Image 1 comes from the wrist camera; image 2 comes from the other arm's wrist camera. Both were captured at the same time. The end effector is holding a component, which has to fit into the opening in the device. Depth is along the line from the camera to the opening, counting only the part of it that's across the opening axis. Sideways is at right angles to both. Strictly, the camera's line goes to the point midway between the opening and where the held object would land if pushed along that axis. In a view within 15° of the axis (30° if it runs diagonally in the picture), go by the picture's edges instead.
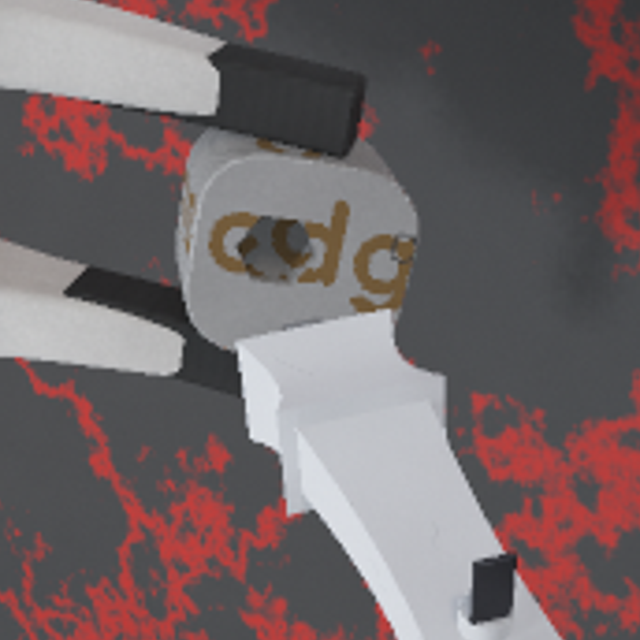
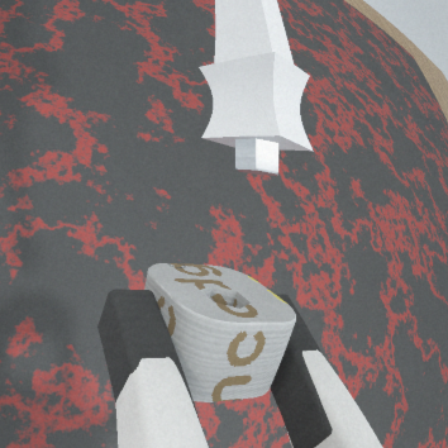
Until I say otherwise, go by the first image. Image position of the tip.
(304, 350)
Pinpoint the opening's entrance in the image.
(276, 251)
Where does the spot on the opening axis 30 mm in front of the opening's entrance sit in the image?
(318, 368)
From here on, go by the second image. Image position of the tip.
(257, 172)
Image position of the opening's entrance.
(225, 296)
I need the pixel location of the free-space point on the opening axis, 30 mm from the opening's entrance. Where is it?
(254, 132)
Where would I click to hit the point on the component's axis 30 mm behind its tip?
(247, 13)
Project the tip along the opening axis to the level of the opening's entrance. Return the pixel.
(232, 296)
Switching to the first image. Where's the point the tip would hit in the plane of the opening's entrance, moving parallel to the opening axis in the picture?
(274, 262)
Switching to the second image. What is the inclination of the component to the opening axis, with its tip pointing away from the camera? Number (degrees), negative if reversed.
-7
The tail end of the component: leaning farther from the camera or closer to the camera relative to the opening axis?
Farther
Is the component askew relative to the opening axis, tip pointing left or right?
Right
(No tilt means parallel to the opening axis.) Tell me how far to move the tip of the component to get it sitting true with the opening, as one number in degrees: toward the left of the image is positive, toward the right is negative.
6°
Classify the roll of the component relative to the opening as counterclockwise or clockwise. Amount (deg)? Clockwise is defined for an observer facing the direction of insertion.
Counterclockwise, 17 deg
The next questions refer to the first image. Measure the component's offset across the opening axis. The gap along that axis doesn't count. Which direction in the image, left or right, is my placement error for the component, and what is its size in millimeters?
Left, 0.8 mm
